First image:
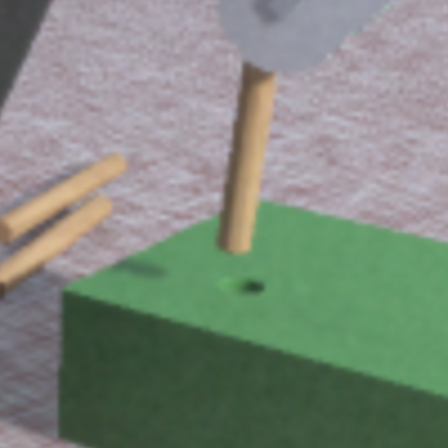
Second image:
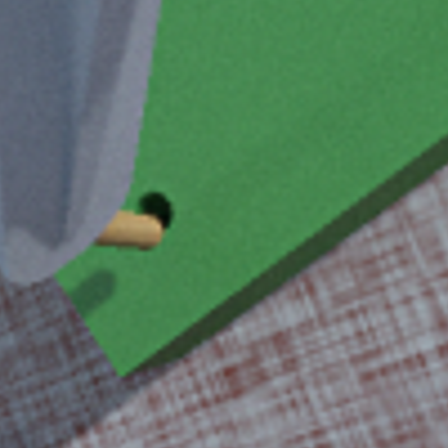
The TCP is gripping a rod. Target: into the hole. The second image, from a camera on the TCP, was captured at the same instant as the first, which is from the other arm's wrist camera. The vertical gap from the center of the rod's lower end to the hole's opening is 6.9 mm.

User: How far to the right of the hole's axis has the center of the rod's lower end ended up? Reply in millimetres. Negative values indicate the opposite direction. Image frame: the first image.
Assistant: -2
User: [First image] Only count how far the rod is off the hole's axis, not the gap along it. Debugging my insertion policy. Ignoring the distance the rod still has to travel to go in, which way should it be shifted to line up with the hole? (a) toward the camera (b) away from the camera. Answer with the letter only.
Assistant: b
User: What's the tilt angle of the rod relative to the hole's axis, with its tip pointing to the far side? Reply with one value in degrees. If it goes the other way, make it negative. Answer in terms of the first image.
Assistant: 1.4
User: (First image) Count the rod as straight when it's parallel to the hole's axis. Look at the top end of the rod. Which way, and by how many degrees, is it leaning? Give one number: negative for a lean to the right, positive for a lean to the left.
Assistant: -5.9°
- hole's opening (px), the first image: (241, 285)
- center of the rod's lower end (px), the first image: (232, 247)
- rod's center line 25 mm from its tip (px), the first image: (258, 81)
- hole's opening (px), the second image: (152, 214)
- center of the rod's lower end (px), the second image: (147, 233)
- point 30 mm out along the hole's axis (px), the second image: (51, 218)
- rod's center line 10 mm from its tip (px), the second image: (119, 229)
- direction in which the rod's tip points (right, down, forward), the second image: [0.46, -0.05, 0.88]
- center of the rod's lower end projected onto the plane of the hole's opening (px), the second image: (167, 232)
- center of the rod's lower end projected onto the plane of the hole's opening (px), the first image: (230, 293)
